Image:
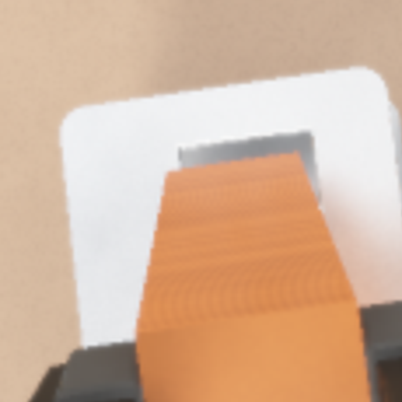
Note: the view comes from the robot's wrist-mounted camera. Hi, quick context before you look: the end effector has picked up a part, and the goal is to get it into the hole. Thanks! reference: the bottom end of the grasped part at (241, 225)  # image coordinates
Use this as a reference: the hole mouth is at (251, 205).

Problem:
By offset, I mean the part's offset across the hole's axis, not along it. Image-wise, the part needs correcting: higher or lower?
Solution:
Higher
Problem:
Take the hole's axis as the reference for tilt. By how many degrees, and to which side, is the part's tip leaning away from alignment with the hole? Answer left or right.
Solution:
10 degrees, left
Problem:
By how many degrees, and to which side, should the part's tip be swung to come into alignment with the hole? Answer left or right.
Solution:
10 degrees, right
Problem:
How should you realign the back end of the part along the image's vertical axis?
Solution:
Tilt it up
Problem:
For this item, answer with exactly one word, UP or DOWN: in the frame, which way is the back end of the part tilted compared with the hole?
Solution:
DOWN
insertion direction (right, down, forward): [0.11, 0.10, 0.99]
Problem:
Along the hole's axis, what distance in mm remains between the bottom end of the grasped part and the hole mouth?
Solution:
Unclear from nearly end-on: probably 16 to 42 mm. A side view would help.
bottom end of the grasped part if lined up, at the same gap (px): (231, 198)
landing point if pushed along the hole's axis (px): (260, 229)
